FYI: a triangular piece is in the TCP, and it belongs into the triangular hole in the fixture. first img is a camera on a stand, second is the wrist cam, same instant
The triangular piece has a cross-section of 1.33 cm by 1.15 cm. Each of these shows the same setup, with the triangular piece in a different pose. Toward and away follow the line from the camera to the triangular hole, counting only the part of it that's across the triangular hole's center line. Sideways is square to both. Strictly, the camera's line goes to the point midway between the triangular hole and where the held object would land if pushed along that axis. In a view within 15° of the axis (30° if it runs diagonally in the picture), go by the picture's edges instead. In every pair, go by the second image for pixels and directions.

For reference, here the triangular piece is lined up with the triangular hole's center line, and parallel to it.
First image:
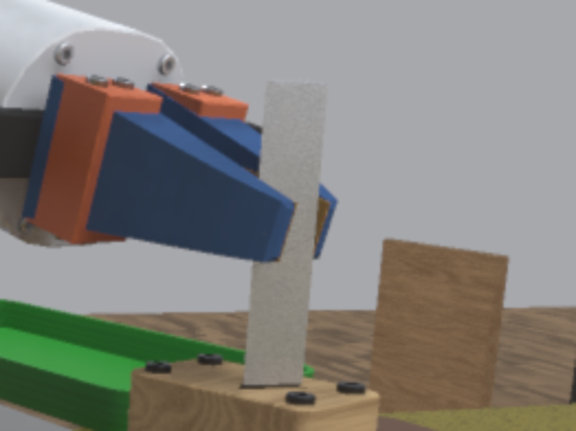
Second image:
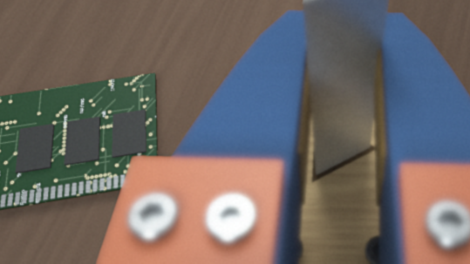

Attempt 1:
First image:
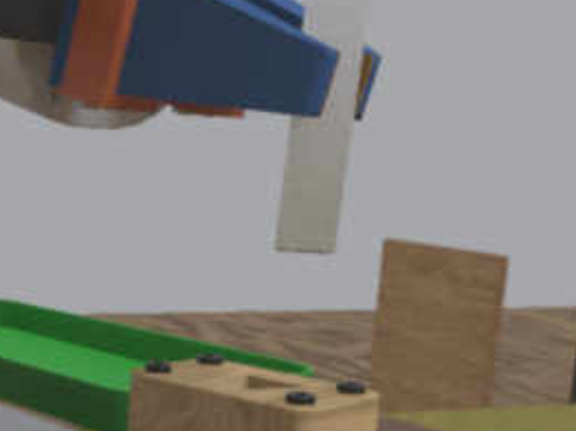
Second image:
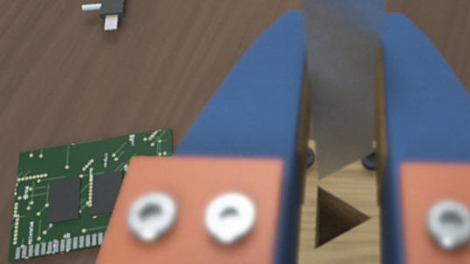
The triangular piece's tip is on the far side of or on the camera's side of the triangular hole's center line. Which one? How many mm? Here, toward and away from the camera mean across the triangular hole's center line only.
far side, 5 mm
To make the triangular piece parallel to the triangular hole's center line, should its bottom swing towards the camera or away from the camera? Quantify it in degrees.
away, 2.8°
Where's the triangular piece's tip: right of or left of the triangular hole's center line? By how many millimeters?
right, 1 mm
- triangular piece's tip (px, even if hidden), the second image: [337, 153]
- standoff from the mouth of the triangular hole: 29 mm

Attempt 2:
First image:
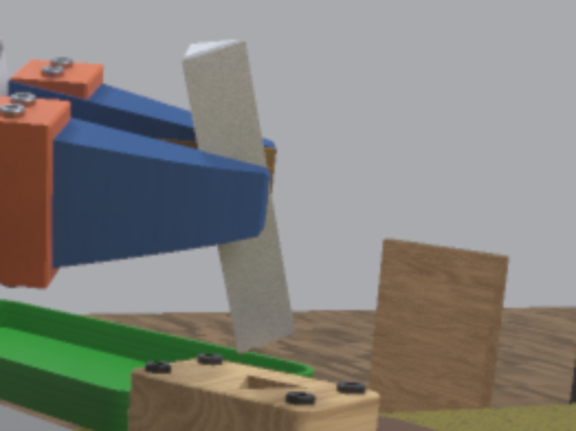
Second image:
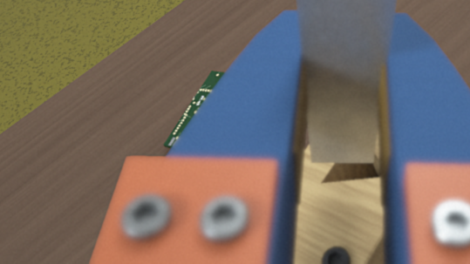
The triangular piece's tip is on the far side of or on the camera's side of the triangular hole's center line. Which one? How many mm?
camera's side, 2 mm
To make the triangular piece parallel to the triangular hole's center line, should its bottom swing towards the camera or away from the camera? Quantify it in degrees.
towards, 17.9°
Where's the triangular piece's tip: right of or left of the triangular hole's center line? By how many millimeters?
left, 1 mm
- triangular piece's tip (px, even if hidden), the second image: [342, 147]
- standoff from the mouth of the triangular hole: 9 mm

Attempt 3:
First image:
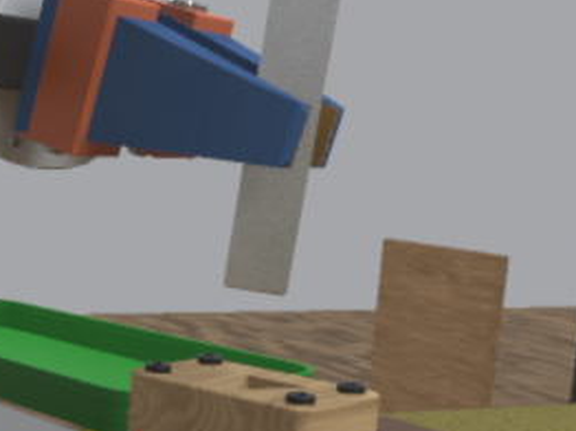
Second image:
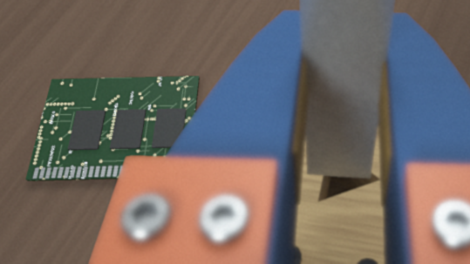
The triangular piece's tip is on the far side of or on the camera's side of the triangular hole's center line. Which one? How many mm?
camera's side, 5 mm
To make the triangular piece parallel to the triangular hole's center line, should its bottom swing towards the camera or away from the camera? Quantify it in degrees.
away, 6.4°
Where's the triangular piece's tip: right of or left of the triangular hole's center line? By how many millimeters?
left, 1 mm
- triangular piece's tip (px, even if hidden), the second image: [339, 161]
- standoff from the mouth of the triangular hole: 20 mm
